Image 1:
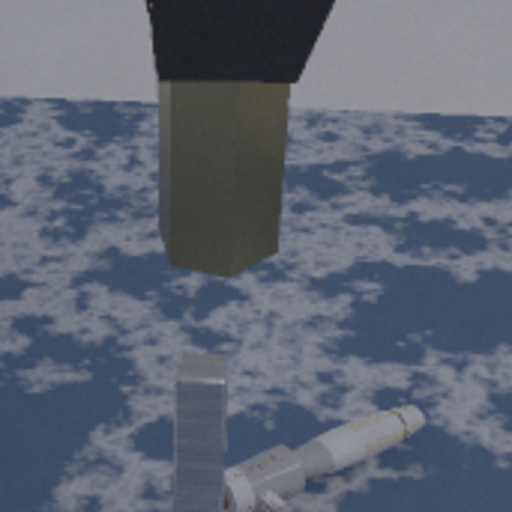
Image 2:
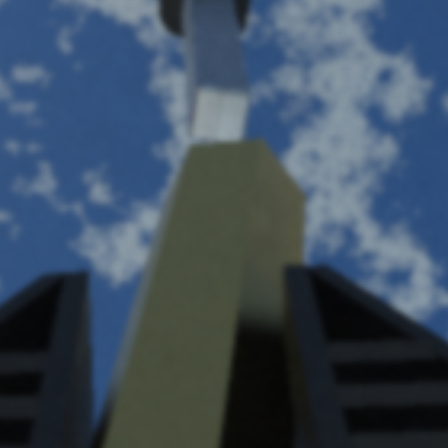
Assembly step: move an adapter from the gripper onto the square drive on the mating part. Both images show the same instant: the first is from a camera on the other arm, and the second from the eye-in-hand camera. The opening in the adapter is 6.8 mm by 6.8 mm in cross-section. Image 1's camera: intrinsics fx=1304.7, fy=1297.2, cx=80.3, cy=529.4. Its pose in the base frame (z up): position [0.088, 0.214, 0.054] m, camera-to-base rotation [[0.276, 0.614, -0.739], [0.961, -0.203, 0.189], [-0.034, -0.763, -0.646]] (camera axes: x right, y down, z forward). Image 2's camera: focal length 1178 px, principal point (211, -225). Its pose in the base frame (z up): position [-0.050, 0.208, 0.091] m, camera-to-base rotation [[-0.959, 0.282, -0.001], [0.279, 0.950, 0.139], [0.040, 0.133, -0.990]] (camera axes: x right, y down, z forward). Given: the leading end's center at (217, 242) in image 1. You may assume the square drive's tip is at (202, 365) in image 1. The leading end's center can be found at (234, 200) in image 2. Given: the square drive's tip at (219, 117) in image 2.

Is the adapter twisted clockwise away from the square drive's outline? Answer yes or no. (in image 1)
Yes

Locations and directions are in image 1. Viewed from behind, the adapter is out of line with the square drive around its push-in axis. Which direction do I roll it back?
Counterclockwise
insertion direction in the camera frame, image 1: [0.03, 0.76, 0.65]
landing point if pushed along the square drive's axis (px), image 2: (225, 128)
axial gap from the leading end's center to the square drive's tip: 17 mm

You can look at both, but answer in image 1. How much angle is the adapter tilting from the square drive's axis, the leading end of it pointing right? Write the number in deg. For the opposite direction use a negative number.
0.2
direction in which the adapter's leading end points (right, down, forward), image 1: [0.05, 0.66, 0.75]

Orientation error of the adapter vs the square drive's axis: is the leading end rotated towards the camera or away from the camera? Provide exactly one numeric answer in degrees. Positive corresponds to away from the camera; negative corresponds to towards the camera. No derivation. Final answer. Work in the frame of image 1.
8.2

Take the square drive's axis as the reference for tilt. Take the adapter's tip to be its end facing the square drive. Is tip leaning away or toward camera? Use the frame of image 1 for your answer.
away
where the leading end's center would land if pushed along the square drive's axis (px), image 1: (212, 362)
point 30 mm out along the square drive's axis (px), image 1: (209, 135)
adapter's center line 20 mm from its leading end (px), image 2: (214, 314)
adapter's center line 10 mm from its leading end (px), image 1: (220, 168)

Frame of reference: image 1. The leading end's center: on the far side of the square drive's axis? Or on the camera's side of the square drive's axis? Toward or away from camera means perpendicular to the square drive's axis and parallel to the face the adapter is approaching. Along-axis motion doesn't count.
far side
